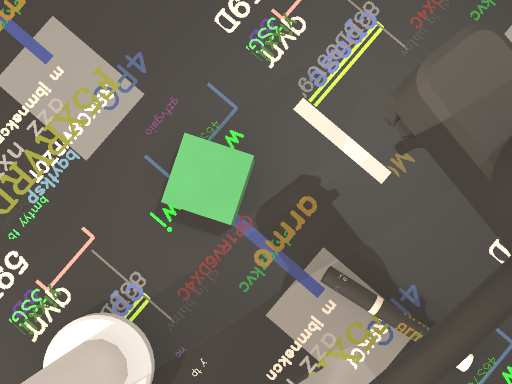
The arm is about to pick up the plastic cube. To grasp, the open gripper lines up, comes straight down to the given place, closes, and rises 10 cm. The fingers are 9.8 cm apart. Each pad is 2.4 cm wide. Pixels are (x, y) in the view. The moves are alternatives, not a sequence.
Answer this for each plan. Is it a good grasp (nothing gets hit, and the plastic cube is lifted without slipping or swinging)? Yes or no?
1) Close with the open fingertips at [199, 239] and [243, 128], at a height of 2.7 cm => Yes
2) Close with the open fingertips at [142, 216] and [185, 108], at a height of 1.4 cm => No
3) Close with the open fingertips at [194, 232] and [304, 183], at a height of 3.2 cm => No
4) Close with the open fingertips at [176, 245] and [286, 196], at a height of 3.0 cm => No
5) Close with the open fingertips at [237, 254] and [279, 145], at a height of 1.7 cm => No
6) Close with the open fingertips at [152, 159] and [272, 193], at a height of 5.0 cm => Yes
